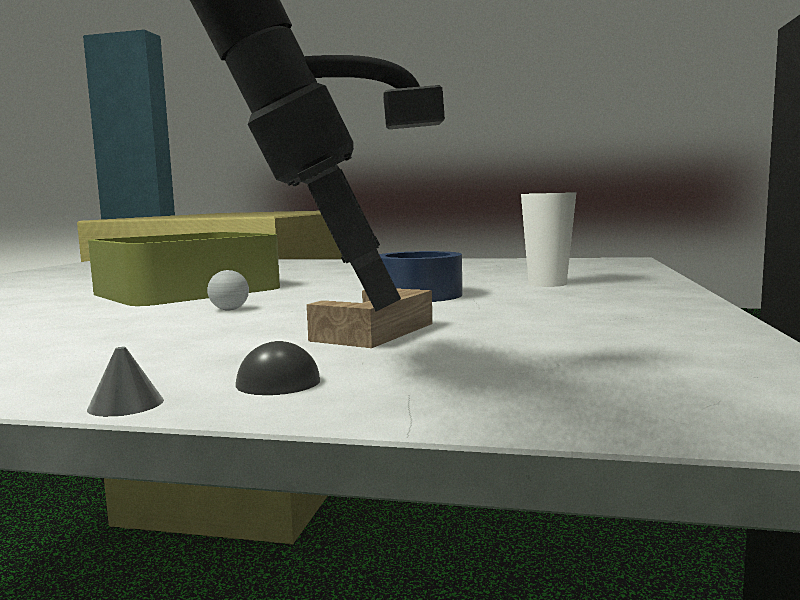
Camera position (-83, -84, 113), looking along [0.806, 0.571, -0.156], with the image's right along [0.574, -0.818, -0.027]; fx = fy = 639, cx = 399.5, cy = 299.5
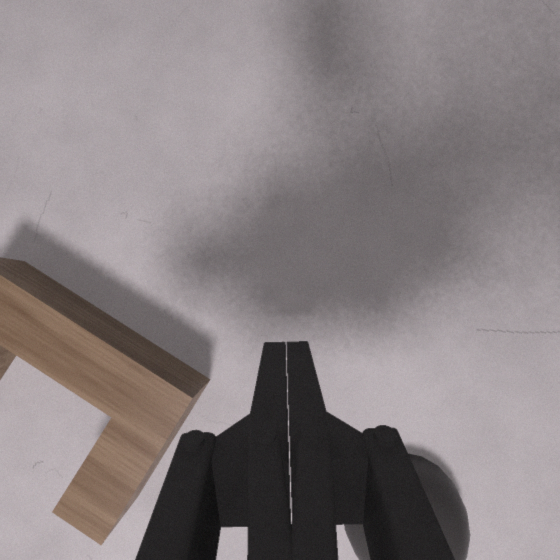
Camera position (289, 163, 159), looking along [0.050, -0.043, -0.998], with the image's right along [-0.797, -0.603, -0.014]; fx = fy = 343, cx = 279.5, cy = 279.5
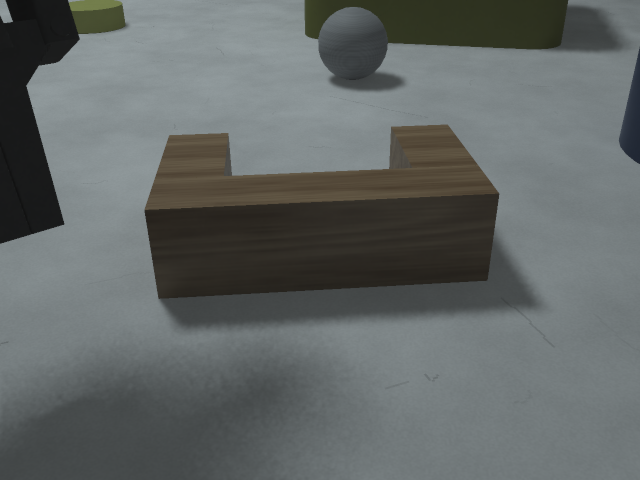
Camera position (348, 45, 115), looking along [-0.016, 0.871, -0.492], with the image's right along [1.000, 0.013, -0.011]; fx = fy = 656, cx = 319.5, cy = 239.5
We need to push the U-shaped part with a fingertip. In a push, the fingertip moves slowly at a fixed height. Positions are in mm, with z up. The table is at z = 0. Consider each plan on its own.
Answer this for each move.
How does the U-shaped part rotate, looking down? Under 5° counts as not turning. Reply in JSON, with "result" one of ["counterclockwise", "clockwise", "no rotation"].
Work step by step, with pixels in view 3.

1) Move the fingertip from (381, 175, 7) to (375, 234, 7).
Center of mass: (319, 211)
Path: (459, 357) to (411, 241)
Looking along the push, its line passes 30 mm right of the center of mass.
Pushing on the right turns it counterclockwise.
Answer: {"result": "counterclockwise"}

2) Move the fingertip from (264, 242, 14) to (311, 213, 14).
Center of mass: (319, 211)
Path: (81, 214) to (206, 257)
Looking along the push, its line passes 41 mm right of the center of mass.
Pushing on the right turns it counterclockwise.
Answer: {"result": "counterclockwise"}

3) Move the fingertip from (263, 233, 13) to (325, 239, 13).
Center of mass: (319, 211)
Path: (68, 228) to (259, 218)
The line of the push goes through the center of mass.
That leaves almost no lever to turn it.
Answer: {"result": "no rotation"}
